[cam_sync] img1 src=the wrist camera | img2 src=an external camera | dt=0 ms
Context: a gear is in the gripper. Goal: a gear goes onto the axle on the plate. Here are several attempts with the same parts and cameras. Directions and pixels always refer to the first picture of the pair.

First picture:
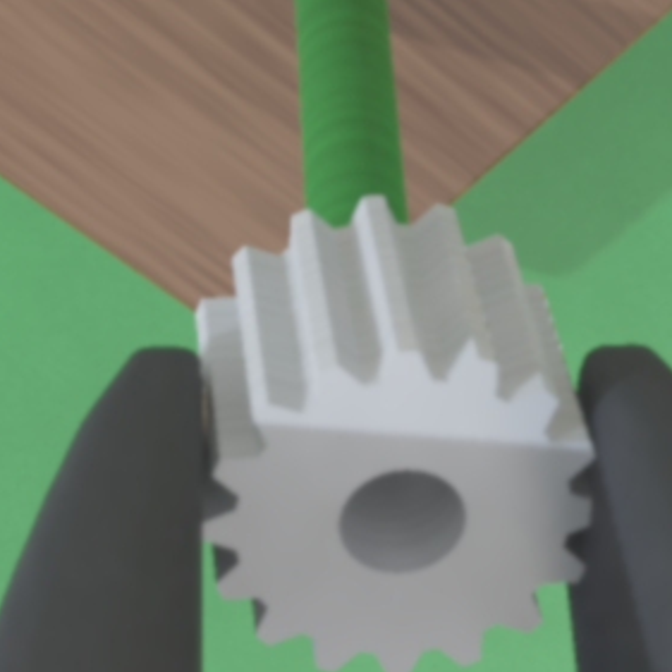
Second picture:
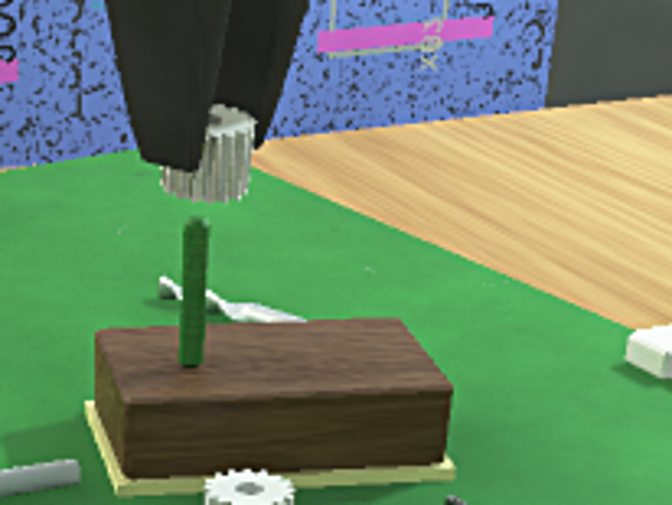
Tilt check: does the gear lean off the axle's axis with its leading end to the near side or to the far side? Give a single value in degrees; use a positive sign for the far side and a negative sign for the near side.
6

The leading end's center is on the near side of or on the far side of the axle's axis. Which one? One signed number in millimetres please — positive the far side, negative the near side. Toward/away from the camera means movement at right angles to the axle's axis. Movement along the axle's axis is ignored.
-1.6
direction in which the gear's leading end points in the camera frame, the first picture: [-0.03, -0.60, 0.80]

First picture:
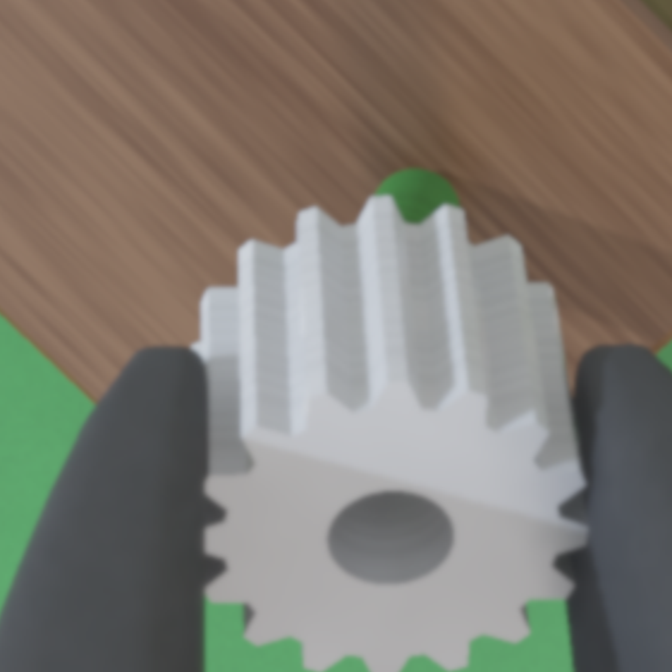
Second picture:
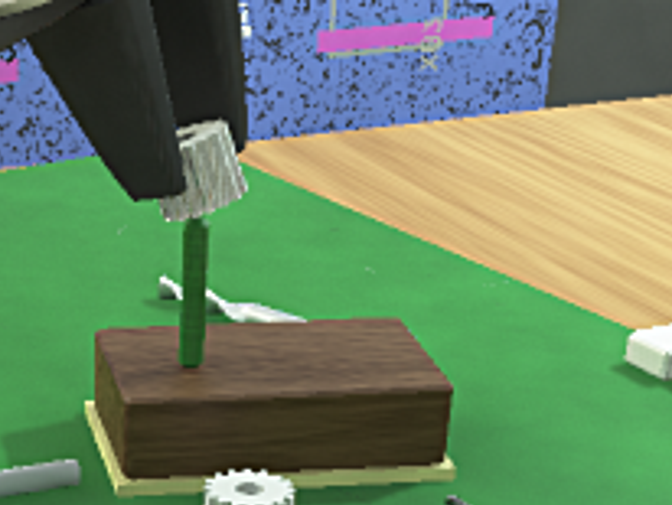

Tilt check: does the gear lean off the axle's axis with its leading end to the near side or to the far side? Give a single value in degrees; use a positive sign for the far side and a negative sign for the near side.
-14

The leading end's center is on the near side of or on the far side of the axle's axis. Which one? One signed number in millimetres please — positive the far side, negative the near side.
-4.5
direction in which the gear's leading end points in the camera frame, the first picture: [0.02, -0.68, 0.73]

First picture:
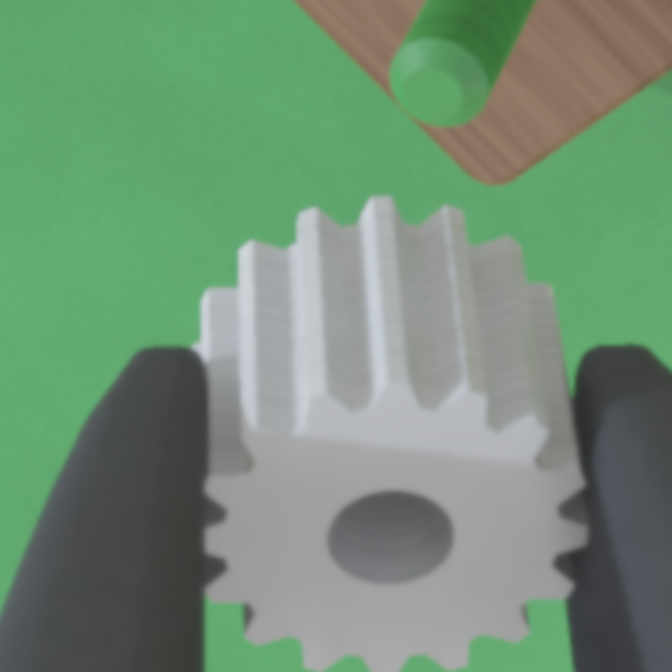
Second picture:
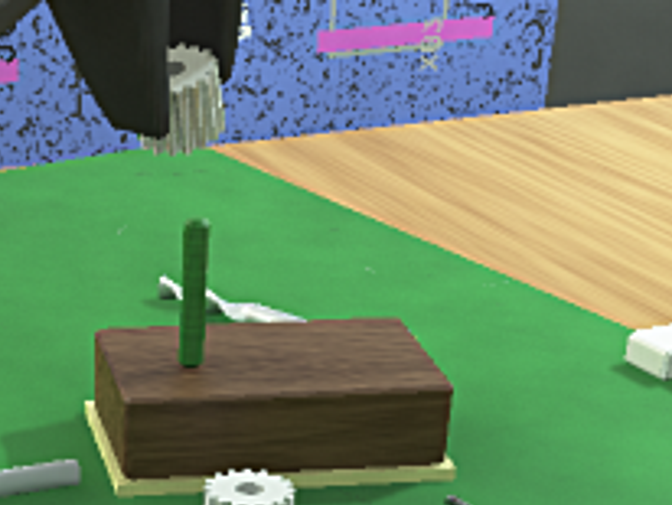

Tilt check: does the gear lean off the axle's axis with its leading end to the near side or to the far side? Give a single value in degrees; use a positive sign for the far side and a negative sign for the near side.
8

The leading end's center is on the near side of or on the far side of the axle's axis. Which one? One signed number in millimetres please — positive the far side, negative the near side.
2.5
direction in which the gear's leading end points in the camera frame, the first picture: [0.02, -0.68, 0.73]

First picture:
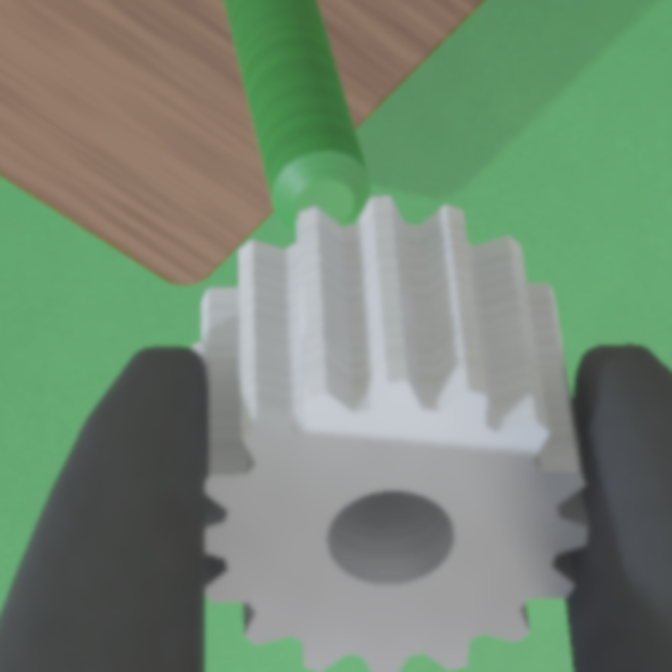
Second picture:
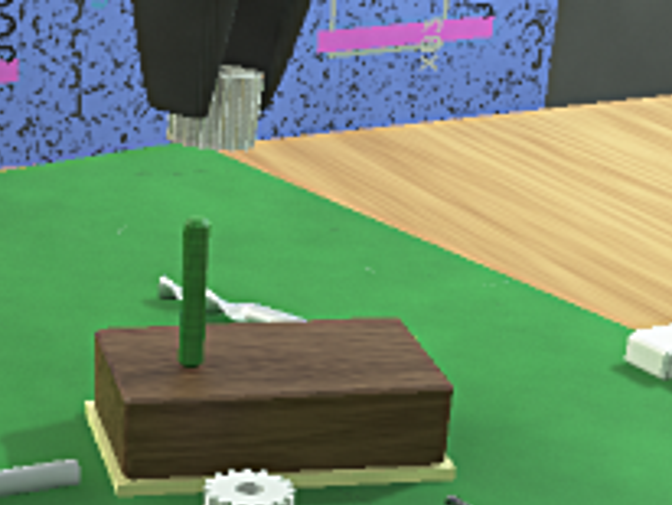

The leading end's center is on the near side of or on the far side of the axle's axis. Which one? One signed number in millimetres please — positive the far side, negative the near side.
-2.8
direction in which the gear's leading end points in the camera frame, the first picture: [0.02, -0.68, 0.73]

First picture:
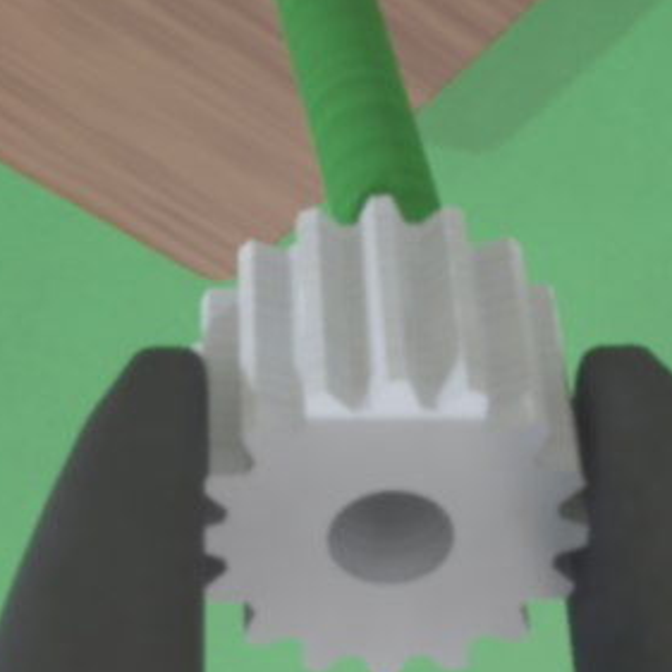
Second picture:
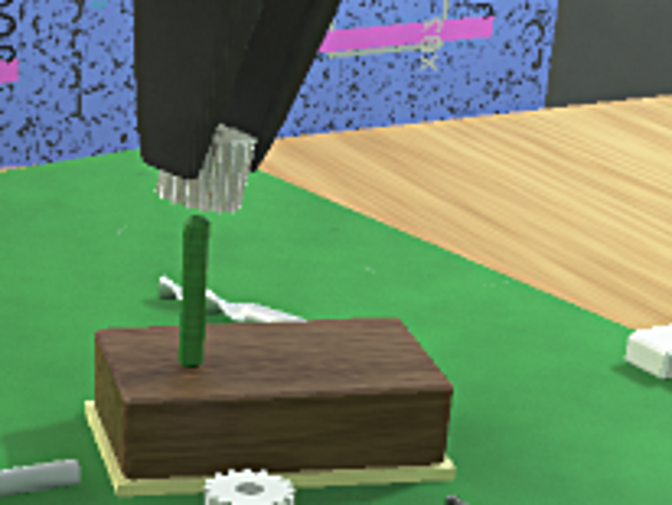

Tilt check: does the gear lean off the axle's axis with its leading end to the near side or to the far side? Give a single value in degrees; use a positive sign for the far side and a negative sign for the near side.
8

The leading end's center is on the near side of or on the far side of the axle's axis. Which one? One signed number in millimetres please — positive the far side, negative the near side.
1.1
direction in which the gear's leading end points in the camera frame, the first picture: [0.02, -0.68, 0.73]

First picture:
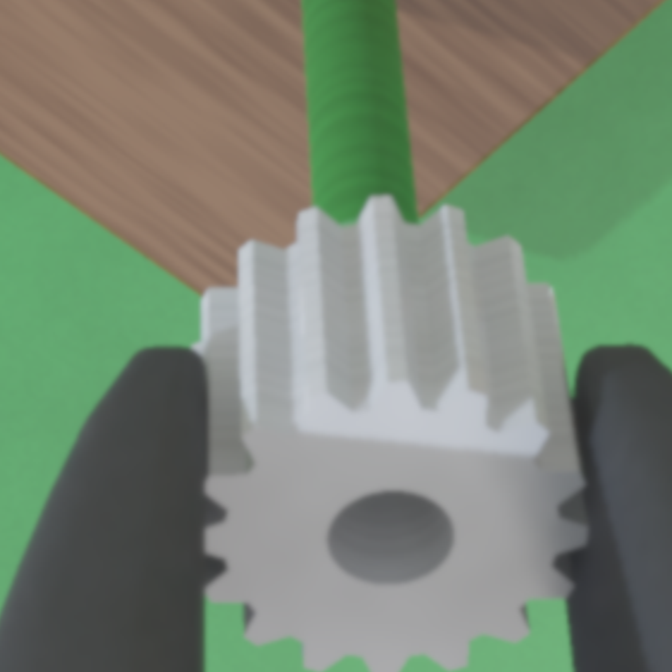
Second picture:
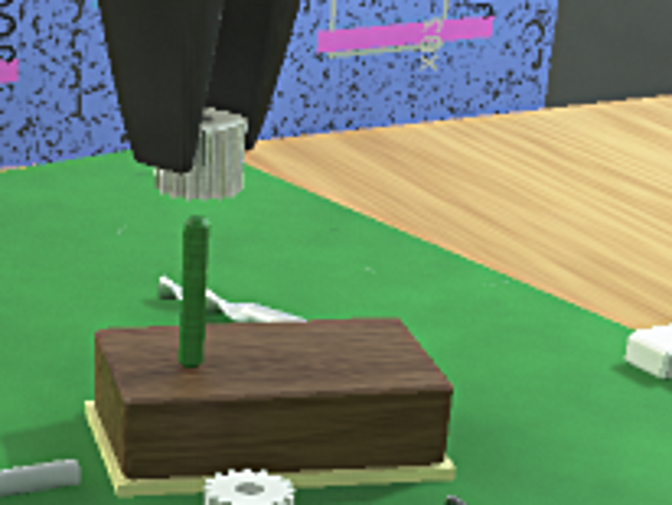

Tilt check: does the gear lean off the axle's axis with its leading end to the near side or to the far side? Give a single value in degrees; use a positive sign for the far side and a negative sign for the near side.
0

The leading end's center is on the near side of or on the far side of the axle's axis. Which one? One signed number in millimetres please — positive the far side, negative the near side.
0.0
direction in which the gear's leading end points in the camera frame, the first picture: [0.02, -0.68, 0.73]
